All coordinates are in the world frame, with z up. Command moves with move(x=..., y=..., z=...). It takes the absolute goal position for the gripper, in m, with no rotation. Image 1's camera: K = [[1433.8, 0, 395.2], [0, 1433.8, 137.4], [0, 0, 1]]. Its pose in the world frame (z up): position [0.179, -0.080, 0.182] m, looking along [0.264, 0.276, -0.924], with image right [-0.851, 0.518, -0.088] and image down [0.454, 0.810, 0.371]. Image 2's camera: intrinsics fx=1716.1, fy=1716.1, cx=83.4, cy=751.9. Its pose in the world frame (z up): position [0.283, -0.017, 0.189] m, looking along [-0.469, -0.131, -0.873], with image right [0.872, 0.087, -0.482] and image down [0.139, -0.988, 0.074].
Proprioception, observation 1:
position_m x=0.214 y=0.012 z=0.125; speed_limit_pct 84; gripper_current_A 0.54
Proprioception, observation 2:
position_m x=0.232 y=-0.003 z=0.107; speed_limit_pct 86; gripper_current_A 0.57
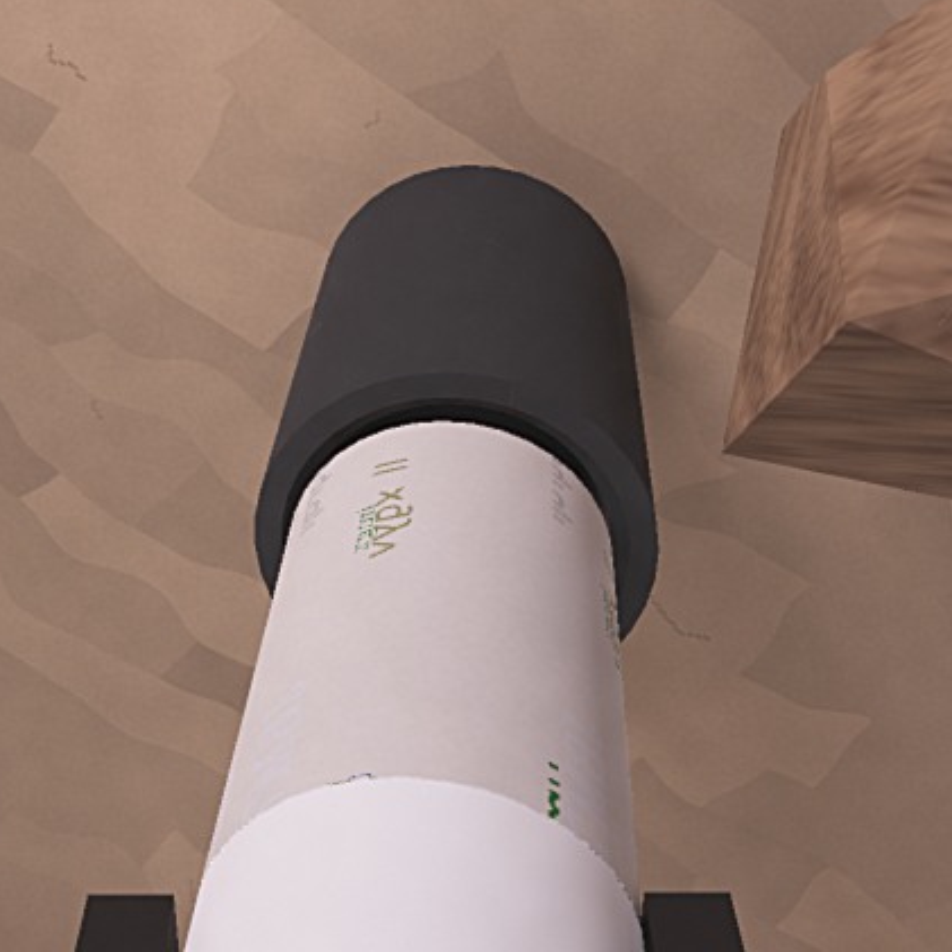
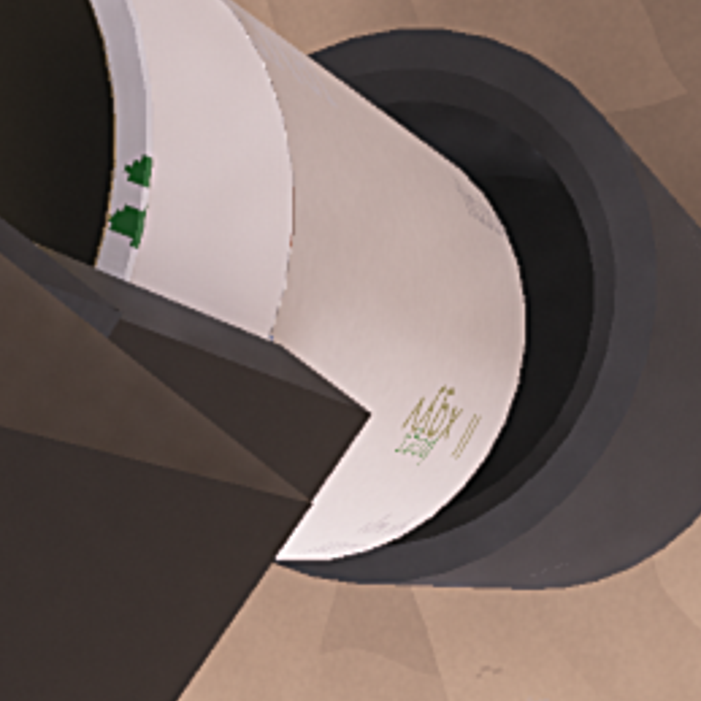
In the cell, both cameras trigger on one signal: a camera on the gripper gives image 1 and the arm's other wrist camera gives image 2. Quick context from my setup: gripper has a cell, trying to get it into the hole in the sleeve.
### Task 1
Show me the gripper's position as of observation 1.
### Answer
x=0.214 y=0.012 z=0.125
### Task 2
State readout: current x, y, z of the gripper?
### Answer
x=0.232 y=-0.003 z=0.107
